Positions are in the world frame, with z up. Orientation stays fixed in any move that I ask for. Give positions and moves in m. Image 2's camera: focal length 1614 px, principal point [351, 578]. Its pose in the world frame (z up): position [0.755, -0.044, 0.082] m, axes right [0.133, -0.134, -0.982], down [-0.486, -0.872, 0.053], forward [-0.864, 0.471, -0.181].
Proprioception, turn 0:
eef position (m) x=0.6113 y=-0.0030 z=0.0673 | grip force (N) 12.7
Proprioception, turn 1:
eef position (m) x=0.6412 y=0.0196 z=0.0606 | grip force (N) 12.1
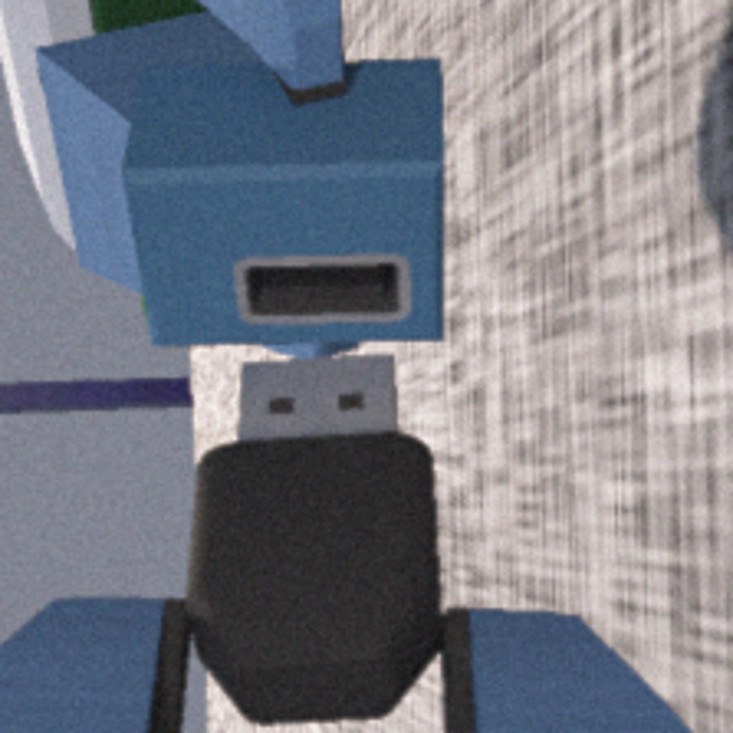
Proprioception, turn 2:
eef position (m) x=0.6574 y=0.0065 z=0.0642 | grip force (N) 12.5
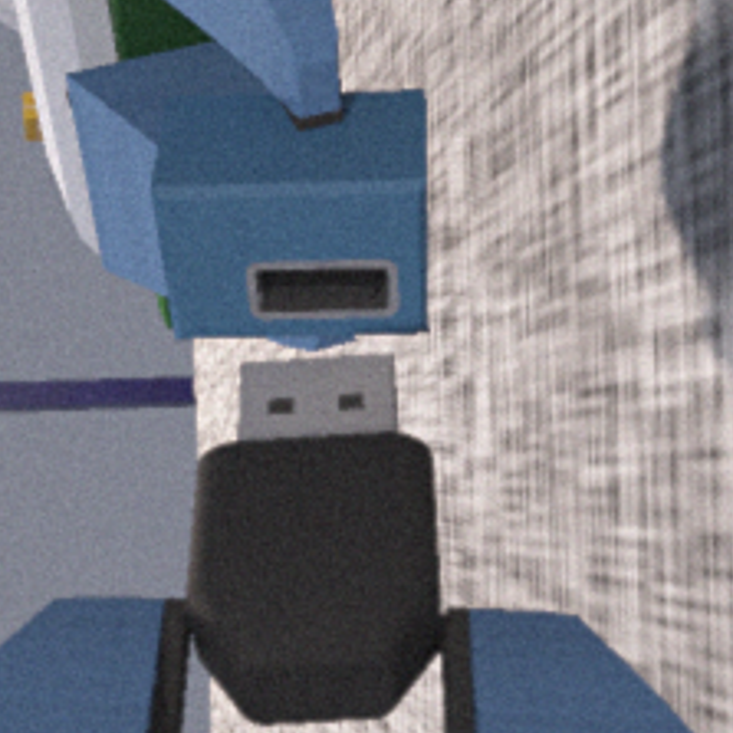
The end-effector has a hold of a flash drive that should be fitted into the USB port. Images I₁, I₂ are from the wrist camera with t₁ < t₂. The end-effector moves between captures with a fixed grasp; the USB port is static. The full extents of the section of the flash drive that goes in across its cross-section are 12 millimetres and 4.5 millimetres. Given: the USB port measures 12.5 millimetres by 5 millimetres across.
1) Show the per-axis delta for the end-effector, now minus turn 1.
x=0.0162 y=-0.0131 z=0.0036

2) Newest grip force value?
12.5 N

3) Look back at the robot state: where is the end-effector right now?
x=0.6574 y=0.0065 z=0.0642
